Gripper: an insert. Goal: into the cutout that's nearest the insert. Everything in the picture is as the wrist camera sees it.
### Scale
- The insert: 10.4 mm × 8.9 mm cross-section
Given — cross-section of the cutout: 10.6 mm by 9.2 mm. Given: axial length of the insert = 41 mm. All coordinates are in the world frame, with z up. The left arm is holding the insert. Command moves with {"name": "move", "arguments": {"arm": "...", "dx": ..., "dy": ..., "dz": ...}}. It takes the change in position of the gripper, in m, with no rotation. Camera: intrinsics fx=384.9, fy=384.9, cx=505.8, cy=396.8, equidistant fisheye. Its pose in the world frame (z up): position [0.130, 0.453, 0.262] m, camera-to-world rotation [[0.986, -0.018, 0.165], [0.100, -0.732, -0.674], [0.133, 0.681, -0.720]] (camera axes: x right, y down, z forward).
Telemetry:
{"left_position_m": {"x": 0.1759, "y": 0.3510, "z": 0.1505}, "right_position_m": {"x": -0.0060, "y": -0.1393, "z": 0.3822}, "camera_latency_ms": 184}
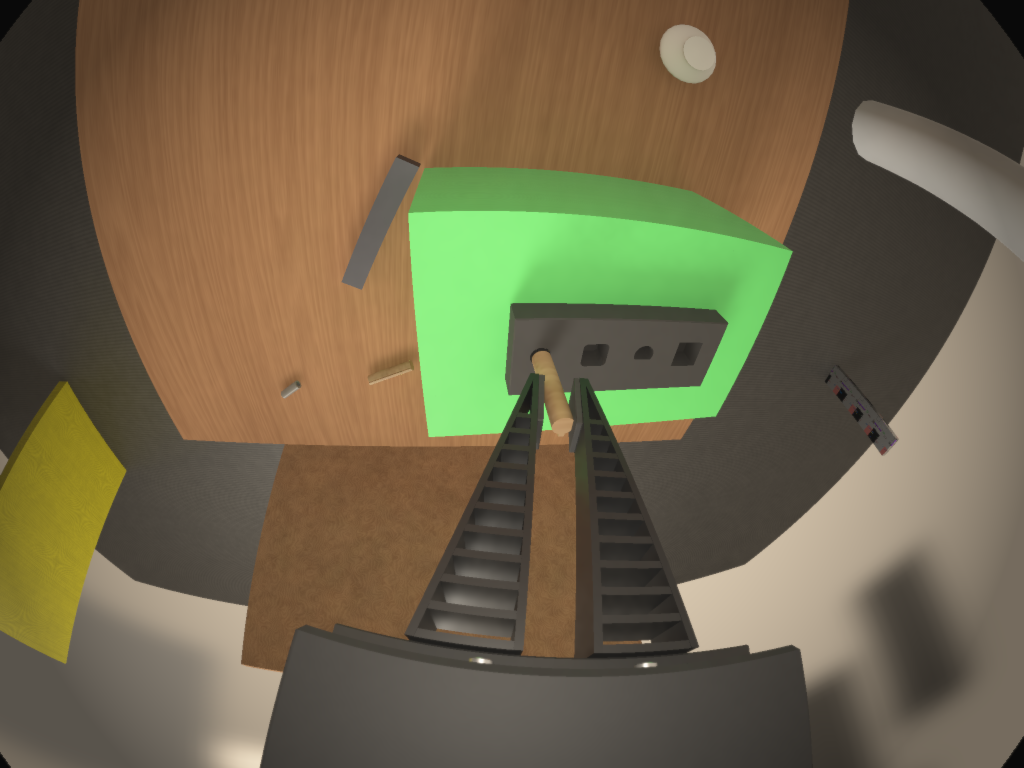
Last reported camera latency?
184 ms

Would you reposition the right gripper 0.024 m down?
{"name": "move", "arguments": {"arm": "right", "dx": 0.0000, "dy": 0.0000, "dz": -0.0240}}

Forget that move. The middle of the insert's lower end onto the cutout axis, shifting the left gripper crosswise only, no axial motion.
{"name": "move", "arguments": {"arm": "left", "dx": 0.0000, "dy": -0.0001, "dz": 0.0000}}
